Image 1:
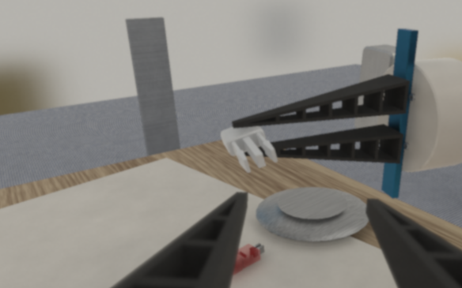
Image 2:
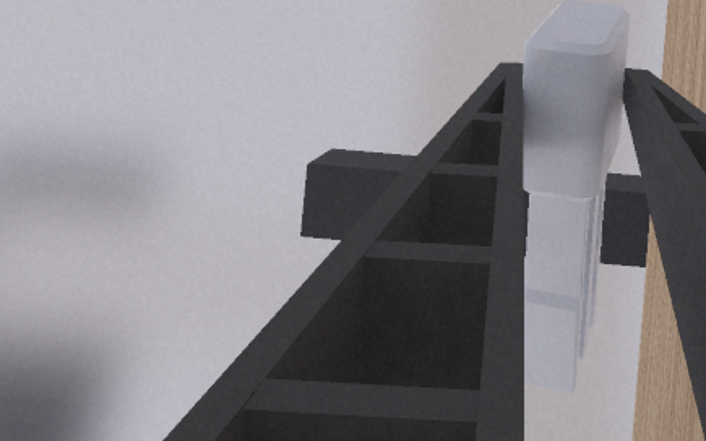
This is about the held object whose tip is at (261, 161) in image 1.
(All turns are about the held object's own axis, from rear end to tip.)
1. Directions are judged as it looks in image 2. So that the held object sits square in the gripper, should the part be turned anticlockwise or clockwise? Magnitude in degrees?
14° anticlockwise
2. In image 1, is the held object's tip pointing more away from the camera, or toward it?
toward
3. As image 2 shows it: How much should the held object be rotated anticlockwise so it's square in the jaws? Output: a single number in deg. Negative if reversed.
14
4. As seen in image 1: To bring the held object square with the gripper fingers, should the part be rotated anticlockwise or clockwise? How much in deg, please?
14° clockwise
